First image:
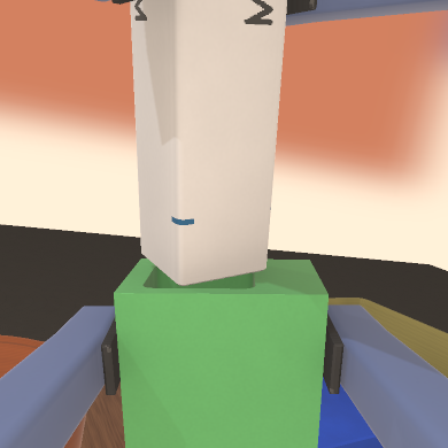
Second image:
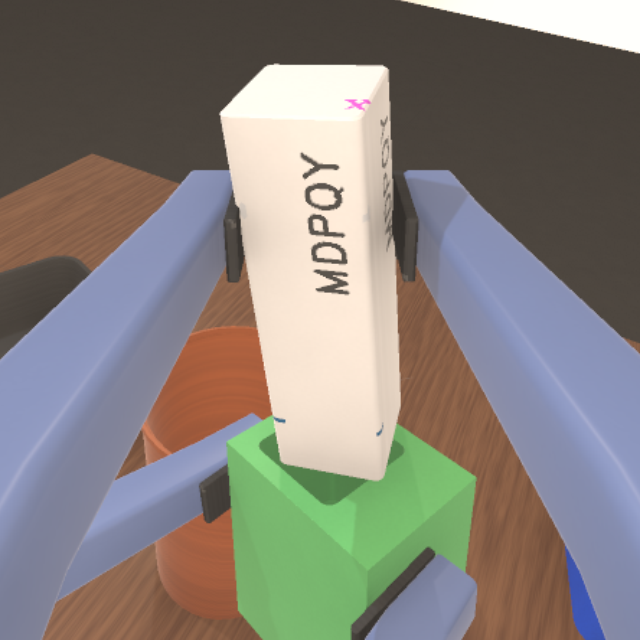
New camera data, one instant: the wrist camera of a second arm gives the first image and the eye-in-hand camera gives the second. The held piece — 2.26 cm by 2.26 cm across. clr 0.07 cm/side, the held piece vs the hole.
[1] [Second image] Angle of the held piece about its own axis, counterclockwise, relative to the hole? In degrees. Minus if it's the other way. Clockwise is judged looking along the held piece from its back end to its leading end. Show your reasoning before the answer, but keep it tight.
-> Across its leading end, its midline runs from (296, 423) to (391, 439)
Matched to the hole, that would run from (310, 405) to (378, 459)
So it's rolled about 31° counterclockwise
Final answer: 31
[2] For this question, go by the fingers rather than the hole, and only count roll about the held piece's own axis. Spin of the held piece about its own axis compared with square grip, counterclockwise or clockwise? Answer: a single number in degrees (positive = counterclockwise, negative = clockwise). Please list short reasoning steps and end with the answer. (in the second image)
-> Across its leading end, its midline runs from (296, 423) to (391, 439)
Square in the fingers, that would run from (293, 434) to (391, 428)
So it's rolled about 16° clockwise
Final answer: -16
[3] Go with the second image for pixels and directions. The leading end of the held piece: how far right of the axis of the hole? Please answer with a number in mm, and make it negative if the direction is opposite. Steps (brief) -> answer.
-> Leading end at (342, 431), hole at (331, 447)
Gap along the axis ≈ 2.2 mm
Pushed straight in, it lands at (342, 439)
Its miss has a component of 11.1 px right
Scale that way ≈ 4.52 px/mm
Offset = 11.1 / 4.52 = 2.5 mm
Final answer: 2.5
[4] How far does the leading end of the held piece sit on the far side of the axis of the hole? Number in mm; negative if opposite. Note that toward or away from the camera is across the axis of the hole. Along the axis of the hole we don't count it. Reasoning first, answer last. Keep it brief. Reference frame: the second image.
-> The second image: leading end at (342, 431), hole at (331, 447)
The first image: leading end at (202, 261), hole at (202, 274)
Let g be the gap along the axis, d the offset away from the second image's camera, and s the offset to the right in the second image
s ≈ 2.5 mm
In the second image it looks 3.4 mm out along the axis: 0.73 g + 0.68 d - 0.01 s = 3.4
In the first image it looks 3.0 mm out along the axis: 0.97 g + 0.18 d + 0.16 s = 3.0
Solving: g = 2.2 mm, d = 2.7 mm
Final answer: 2.7
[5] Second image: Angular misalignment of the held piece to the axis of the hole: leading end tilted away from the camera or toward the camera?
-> away
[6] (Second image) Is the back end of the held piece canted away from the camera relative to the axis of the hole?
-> no
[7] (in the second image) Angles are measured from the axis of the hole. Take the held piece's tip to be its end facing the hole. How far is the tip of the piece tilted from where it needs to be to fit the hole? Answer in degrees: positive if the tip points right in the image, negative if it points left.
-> +5°
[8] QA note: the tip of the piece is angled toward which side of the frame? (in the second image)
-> Right
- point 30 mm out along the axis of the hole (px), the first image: (199, 134)
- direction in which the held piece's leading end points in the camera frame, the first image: [-0.03, 0.86, 0.50]
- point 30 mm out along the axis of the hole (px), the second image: (332, 331)
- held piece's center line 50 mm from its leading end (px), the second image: (323, 244)
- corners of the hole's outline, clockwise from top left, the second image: (254, 444), (333, 396), (409, 450), (328, 509)
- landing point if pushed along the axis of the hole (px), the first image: (202, 270)
